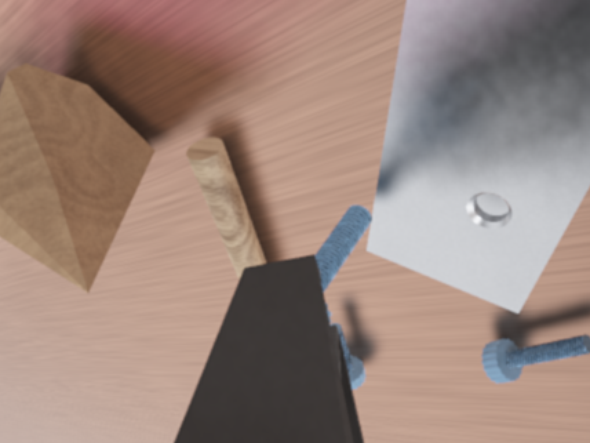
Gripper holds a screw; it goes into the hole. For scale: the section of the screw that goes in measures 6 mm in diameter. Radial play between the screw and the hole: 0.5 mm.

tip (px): (360,214)
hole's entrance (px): (489,211)
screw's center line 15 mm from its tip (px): (328,261)
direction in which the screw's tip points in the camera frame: [0.49, -0.72, 0.50]
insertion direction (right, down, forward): [0.49, -0.72, 0.50]
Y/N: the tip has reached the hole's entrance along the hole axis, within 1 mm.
no
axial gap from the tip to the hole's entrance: 4.8 mm
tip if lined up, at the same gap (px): (480,226)
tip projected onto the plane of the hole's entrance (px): (369,201)
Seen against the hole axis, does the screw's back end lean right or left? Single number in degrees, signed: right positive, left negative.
0
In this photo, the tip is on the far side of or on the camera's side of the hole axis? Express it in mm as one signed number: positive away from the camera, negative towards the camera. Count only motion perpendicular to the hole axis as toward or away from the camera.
14.3
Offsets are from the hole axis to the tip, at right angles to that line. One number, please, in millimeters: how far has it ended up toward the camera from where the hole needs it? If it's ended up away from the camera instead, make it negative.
-14.3 mm
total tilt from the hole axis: 0 deg
